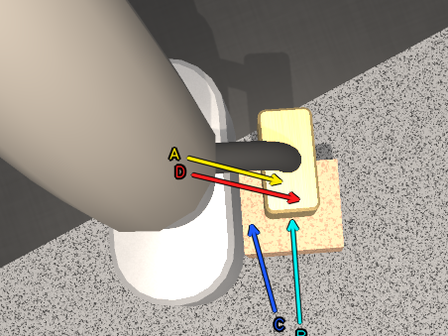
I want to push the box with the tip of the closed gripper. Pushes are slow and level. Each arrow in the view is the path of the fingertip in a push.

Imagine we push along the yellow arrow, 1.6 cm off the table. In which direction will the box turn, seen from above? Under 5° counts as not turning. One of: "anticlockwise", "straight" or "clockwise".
clockwise
